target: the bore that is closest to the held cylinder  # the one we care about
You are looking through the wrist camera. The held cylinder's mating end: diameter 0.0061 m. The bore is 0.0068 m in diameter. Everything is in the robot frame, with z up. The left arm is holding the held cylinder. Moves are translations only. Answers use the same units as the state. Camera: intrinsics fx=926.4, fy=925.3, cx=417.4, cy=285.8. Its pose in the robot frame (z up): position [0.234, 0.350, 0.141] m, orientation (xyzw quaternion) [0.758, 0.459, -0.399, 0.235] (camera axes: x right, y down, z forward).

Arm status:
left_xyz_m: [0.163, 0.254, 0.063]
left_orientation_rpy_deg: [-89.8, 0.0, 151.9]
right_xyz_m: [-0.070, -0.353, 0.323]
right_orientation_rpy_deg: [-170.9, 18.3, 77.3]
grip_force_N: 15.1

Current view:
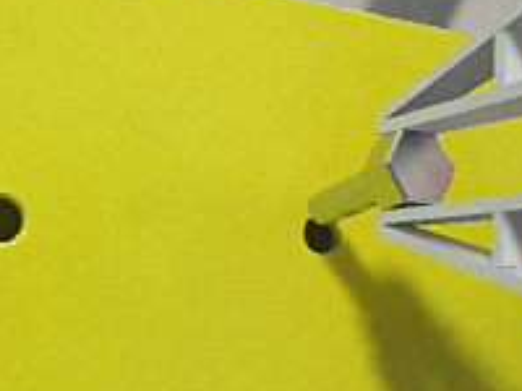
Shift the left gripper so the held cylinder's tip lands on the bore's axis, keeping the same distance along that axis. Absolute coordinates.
[0.167, 0.252, 0.061]
